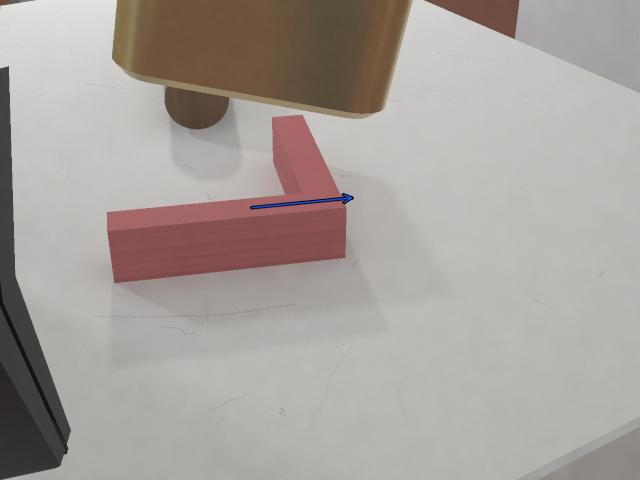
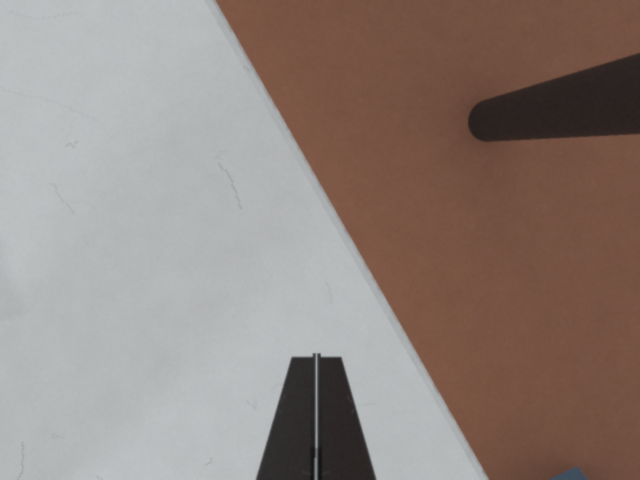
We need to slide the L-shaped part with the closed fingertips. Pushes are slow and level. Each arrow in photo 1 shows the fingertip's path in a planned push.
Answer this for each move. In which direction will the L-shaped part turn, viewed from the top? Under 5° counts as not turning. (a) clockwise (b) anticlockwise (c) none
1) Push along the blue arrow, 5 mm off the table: a
